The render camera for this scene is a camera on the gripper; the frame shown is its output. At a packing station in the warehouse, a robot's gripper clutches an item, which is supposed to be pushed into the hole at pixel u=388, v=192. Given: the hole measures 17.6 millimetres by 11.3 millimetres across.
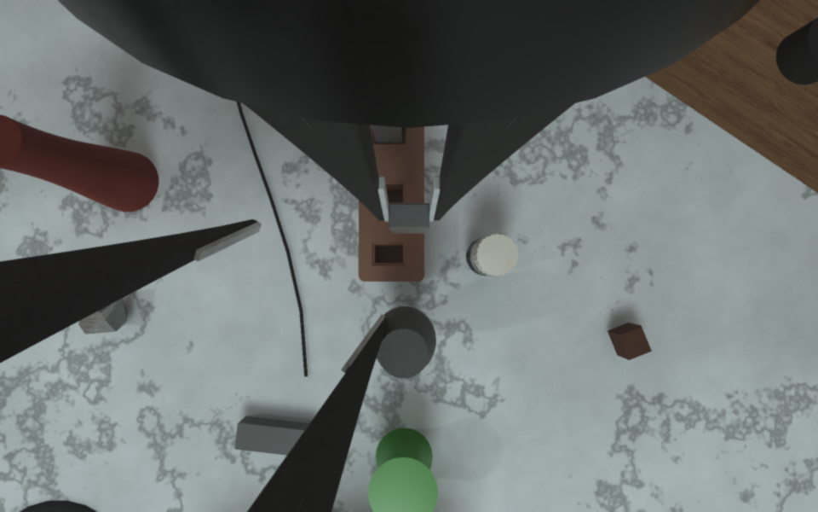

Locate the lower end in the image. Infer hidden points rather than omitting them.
(408, 223)

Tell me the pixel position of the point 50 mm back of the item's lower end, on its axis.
(409, 215)

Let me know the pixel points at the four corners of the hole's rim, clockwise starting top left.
(374, 183), (402, 183), (402, 201), (374, 201)

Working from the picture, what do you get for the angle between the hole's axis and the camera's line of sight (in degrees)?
13°

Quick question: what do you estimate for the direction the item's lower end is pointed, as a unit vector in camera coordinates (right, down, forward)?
[0.00, -0.02, 1.00]

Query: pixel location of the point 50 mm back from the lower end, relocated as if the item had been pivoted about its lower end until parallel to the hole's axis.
(408, 208)

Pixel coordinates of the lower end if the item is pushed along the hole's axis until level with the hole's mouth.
(408, 229)

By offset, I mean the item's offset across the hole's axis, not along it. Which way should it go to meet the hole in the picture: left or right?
Left

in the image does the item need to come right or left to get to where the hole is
left

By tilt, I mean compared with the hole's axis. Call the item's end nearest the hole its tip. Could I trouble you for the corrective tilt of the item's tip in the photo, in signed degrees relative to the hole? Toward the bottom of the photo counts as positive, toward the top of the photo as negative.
+3°

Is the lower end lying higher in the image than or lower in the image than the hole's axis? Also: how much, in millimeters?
Lower, 23.0 mm
